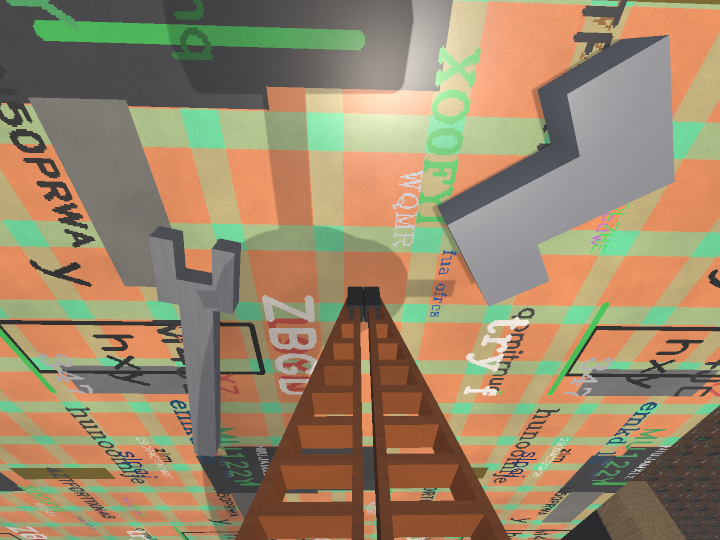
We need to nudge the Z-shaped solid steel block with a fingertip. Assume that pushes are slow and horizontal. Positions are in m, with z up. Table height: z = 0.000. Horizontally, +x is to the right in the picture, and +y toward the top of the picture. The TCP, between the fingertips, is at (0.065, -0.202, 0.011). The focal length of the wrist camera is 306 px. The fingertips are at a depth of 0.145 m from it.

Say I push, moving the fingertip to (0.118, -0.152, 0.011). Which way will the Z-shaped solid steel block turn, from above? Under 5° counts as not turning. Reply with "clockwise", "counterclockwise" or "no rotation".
clockwise
